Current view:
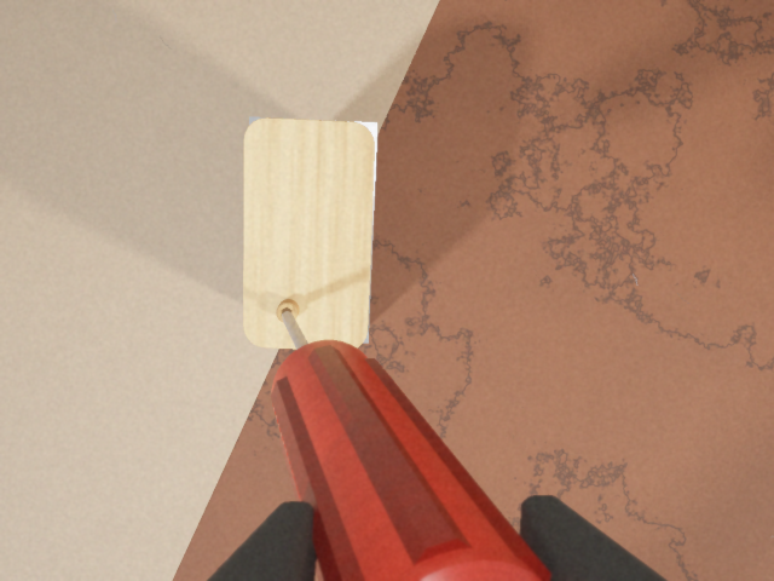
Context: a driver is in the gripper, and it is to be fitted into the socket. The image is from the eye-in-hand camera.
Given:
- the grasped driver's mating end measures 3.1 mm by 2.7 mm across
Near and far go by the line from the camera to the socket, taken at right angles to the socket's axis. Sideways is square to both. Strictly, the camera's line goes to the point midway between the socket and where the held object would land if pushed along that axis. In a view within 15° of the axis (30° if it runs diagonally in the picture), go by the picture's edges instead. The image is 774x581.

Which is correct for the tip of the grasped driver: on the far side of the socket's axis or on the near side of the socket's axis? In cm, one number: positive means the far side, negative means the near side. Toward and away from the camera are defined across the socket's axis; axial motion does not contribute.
-0.03

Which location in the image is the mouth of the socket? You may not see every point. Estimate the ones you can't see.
[286, 313]

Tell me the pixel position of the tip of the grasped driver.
[286, 316]

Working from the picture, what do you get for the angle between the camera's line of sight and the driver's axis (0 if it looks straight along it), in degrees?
16

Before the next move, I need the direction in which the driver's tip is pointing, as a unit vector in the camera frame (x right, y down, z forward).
[-0.27, -0.21, 0.94]

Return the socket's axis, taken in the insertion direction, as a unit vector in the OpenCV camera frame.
[-0.02, -0.20, 0.98]

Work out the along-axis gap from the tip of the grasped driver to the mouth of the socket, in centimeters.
0.34

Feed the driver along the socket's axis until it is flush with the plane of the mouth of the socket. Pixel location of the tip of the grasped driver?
[288, 313]

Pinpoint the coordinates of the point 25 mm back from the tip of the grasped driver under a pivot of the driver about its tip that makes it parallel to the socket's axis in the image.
[273, 341]
